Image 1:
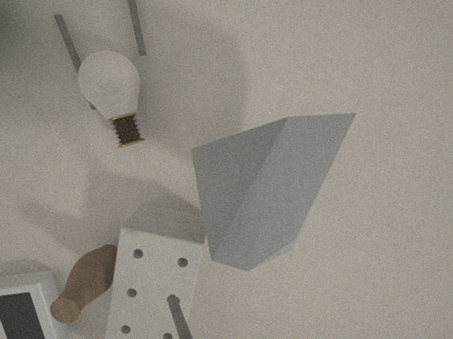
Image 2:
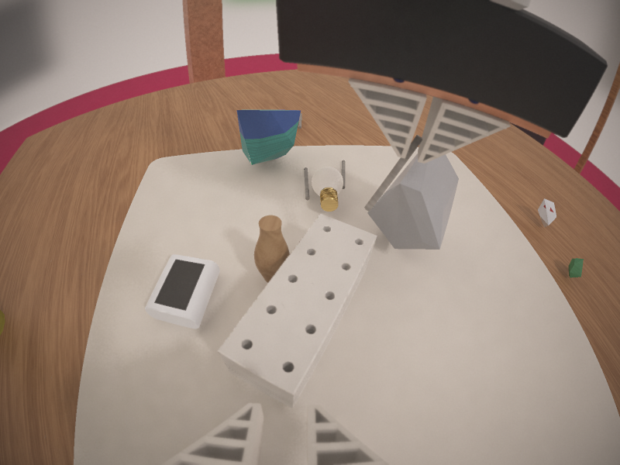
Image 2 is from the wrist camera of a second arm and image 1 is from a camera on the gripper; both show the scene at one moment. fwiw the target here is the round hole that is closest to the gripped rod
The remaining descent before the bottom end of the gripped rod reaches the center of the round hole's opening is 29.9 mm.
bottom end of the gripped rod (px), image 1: [171, 298]
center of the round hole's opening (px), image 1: [182, 262]
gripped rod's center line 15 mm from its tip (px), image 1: [178, 316]
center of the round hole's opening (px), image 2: [359, 241]
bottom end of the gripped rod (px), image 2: [367, 208]
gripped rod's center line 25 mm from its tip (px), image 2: [389, 178]
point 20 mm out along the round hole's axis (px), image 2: [364, 220]
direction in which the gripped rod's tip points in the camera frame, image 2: [-0.43, 0.66, 0.61]
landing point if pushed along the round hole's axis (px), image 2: [358, 241]
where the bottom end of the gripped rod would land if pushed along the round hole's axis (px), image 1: [181, 263]

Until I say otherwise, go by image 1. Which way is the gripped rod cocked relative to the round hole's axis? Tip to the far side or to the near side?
far side

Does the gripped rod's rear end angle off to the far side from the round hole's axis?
no

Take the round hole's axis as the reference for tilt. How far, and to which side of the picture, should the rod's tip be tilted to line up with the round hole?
17.3° to the right

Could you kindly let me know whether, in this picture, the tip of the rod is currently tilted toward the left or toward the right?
The tip is tilted toward the left.

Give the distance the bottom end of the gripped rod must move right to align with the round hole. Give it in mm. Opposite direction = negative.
0.4

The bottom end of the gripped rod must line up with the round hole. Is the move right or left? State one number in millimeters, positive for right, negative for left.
0.4
